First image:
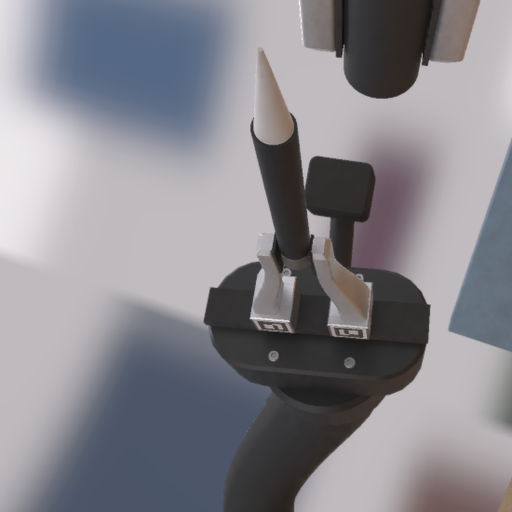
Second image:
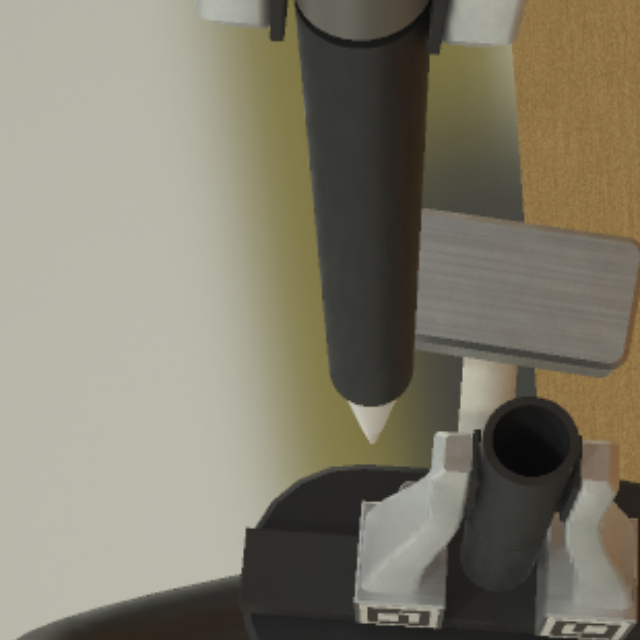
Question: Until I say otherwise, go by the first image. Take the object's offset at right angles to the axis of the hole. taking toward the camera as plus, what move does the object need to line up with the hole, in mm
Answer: +4.9 mm
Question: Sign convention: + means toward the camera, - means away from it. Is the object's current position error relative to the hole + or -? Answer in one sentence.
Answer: The error is -.
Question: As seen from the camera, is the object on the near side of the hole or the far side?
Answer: far
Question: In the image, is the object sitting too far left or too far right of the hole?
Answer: Left
